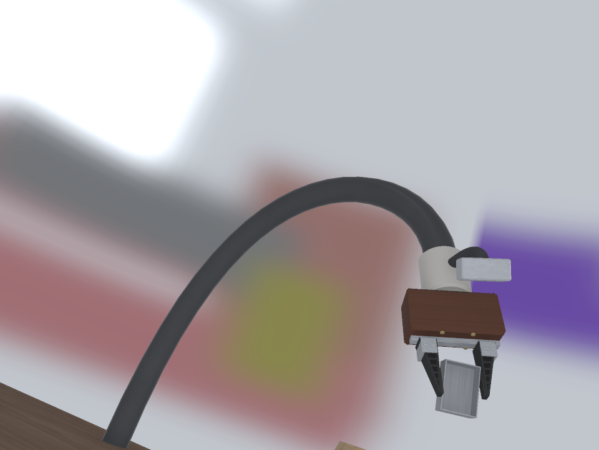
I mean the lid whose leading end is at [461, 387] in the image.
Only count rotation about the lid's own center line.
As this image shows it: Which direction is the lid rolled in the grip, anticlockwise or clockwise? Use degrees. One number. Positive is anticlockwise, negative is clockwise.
-9

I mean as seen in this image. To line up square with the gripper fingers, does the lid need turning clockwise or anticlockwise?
Anticlockwise

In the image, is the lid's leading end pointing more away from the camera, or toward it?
Toward
